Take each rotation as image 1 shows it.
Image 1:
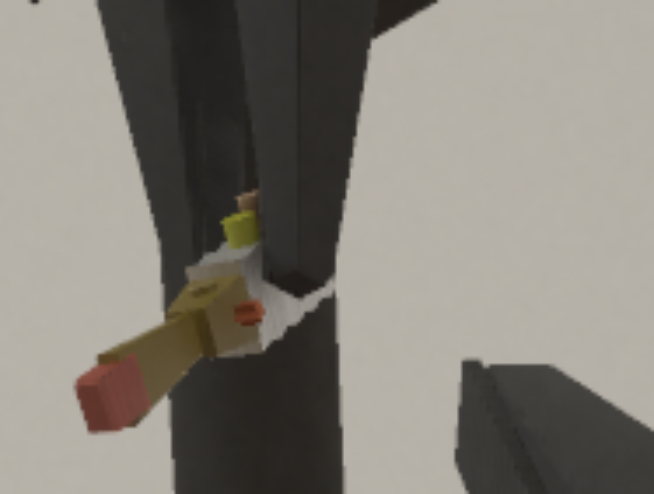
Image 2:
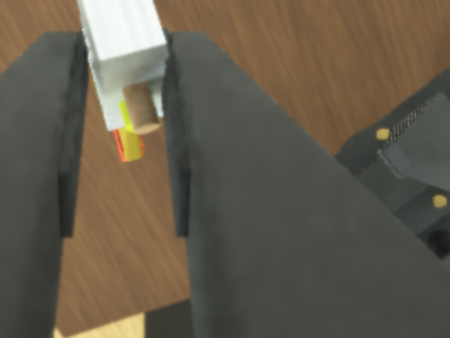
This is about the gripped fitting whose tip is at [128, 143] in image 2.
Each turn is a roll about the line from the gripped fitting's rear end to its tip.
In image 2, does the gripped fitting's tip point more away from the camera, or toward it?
Away

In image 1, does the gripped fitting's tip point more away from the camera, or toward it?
Toward

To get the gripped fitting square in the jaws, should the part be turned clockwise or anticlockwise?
Anticlockwise
